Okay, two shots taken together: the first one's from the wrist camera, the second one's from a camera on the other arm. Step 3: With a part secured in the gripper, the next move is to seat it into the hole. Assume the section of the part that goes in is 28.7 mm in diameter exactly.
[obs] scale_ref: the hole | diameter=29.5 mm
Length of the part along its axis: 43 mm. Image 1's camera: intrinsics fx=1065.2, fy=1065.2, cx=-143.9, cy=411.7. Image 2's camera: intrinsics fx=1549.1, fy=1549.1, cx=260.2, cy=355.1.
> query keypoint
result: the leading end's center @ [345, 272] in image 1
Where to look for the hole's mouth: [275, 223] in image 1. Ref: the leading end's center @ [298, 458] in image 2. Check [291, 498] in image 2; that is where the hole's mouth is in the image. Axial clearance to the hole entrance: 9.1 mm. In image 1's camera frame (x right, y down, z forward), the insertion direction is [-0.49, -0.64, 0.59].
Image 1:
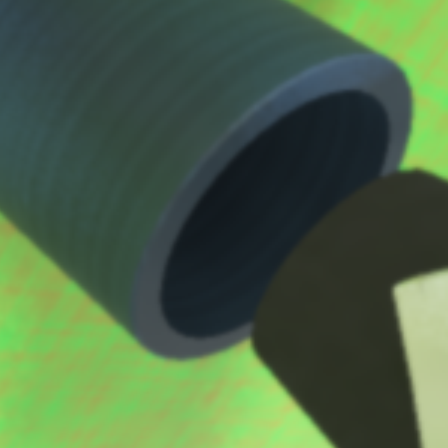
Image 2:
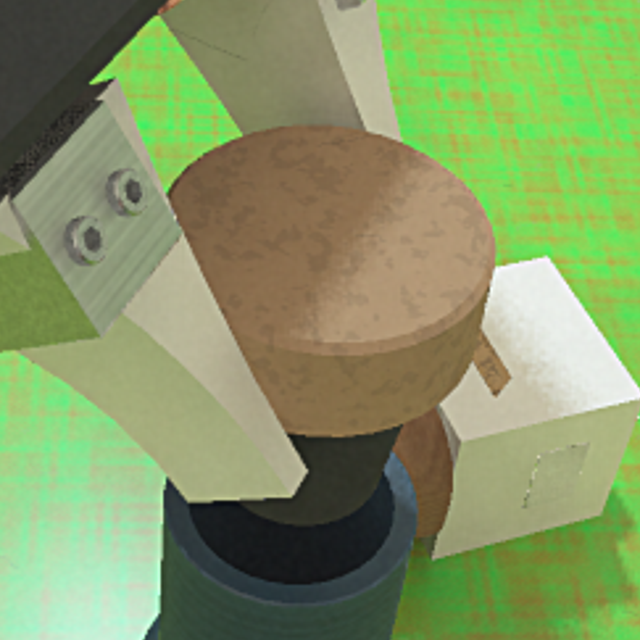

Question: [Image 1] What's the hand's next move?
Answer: It's lined up and straight, so slide it straight in.
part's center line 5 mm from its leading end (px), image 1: [384, 302]
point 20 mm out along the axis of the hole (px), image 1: [432, 341]
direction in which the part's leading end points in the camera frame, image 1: [-0.48, -0.65, 0.59]
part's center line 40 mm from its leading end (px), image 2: [325, 244]
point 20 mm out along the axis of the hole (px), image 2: [303, 405]
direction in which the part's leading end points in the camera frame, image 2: [-0.06, 0.69, 0.72]
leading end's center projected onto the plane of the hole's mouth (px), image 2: [293, 499]
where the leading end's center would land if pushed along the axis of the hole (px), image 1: [277, 222]

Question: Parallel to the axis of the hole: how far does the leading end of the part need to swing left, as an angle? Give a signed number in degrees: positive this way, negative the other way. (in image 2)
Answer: 0
